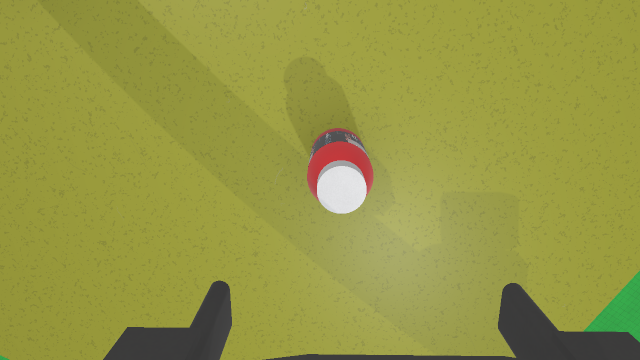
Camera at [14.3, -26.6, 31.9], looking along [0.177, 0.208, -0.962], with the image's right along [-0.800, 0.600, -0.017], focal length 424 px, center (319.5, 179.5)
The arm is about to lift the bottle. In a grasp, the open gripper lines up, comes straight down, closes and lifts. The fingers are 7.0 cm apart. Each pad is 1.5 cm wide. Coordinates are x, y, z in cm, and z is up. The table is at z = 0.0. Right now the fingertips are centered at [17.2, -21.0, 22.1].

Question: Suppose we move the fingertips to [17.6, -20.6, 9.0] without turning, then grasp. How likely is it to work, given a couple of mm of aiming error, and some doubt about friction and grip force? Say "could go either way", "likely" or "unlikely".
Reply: could go either way
